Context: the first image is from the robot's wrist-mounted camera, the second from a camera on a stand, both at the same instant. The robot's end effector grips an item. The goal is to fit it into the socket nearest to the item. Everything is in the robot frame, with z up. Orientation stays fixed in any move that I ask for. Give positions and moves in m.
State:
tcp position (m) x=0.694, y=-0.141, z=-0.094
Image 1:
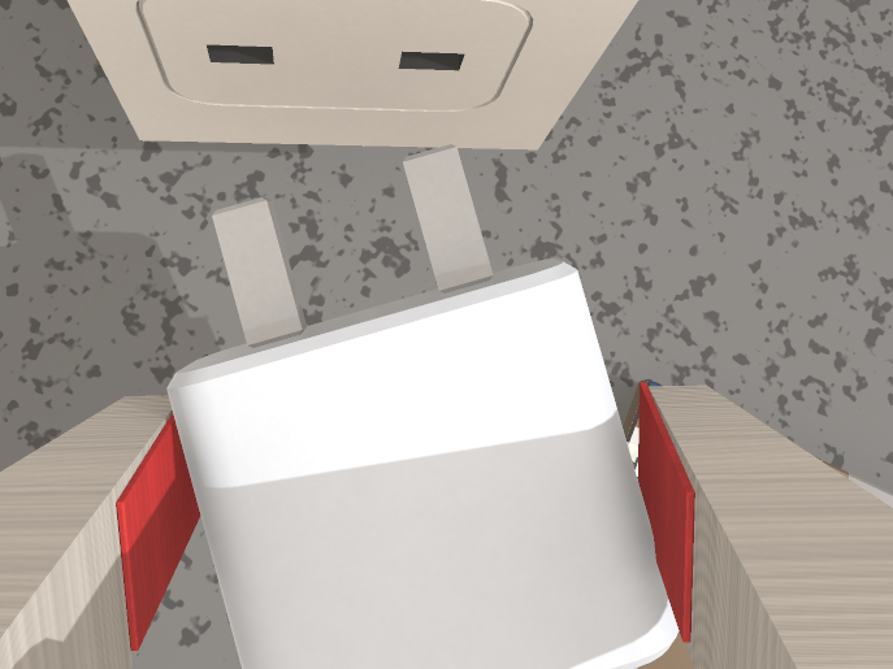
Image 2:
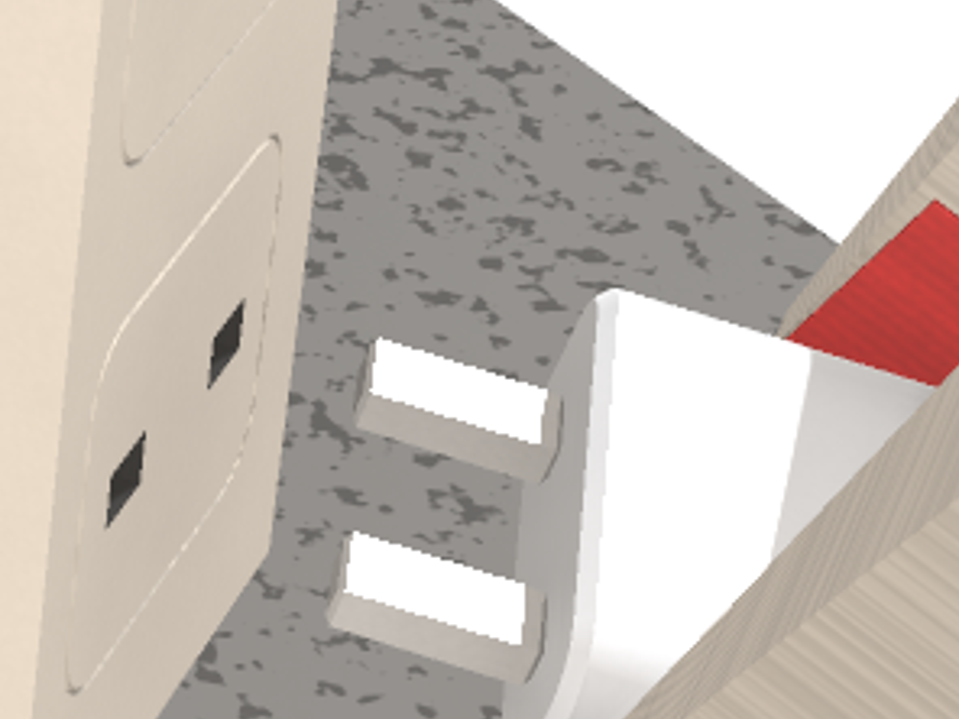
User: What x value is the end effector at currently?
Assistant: 0.694 m

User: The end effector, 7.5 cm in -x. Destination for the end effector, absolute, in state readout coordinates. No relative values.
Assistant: x=0.619, y=-0.141, z=-0.094
